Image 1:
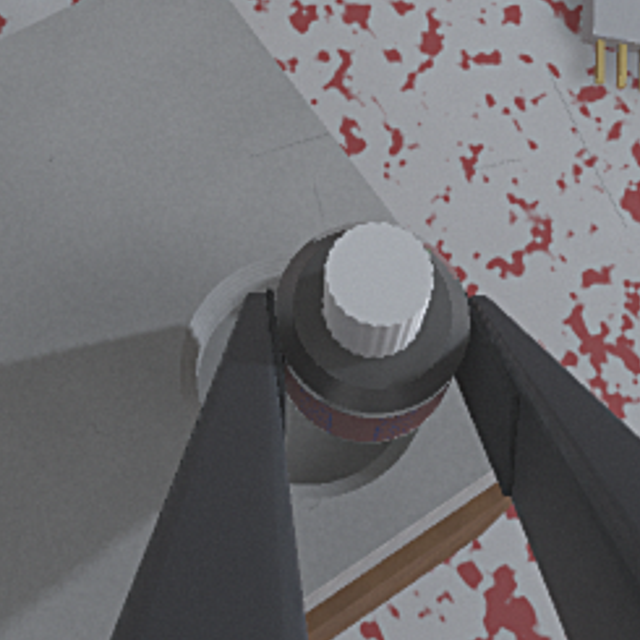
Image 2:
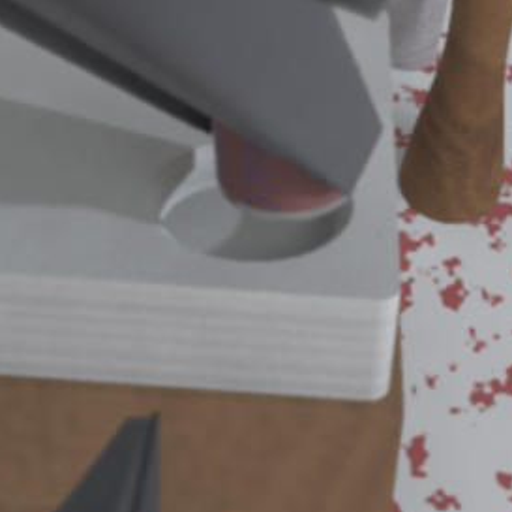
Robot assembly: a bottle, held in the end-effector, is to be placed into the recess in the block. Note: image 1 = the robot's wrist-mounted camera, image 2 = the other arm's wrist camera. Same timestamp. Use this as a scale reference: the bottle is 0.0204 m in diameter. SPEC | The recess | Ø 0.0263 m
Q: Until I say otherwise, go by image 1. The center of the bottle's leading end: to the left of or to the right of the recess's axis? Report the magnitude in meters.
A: 0.0064 m right
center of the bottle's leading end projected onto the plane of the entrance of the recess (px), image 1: (358, 370)
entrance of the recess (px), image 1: (303, 369)
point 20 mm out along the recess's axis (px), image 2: (256, 78)
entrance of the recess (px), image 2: (249, 198)
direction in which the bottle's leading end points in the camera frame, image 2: [0.04, 0.83, 0.55]
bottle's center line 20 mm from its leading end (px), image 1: (371, 310)

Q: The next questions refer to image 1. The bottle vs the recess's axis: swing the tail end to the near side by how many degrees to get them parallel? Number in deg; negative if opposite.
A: -5
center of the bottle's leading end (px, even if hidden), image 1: (362, 357)
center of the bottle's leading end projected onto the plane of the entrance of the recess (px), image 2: (287, 215)

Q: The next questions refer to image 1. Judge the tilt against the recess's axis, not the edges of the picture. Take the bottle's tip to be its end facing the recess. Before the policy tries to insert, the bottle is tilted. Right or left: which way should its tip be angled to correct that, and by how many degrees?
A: Left, 2 degrees

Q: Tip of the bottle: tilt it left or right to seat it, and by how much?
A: Left by 2°
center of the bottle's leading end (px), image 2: (289, 186)
